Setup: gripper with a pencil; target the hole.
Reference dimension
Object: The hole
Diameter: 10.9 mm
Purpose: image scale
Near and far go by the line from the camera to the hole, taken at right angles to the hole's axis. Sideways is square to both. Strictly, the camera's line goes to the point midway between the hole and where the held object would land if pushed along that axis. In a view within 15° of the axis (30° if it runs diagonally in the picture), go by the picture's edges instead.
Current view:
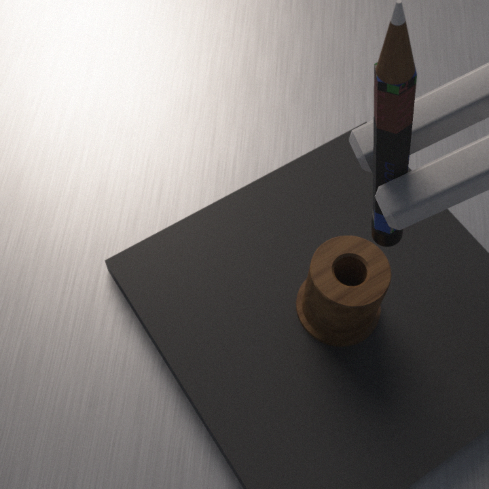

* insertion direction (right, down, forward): [-0.02, 0.49, 0.87]
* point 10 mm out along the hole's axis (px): (356, 255)
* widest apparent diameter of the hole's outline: 34 px
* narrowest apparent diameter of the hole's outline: 29 px
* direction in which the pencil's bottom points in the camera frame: [0.17, 0.44, 0.88]
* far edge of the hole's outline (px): (356, 256)

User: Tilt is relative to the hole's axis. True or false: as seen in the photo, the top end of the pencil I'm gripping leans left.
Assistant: True

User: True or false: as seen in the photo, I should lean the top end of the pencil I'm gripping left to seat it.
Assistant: False

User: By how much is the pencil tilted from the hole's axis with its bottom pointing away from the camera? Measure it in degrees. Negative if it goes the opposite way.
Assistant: 6.5

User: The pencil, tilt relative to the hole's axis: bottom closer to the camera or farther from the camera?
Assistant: farther
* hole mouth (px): (351, 270)
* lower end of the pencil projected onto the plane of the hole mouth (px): (374, 264)

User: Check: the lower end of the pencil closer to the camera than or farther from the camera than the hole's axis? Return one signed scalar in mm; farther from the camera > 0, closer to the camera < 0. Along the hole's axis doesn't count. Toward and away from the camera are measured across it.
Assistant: 5.2

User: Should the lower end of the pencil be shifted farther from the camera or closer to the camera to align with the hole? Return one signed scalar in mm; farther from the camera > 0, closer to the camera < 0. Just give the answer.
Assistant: -5.2
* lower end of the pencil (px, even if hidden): (386, 234)
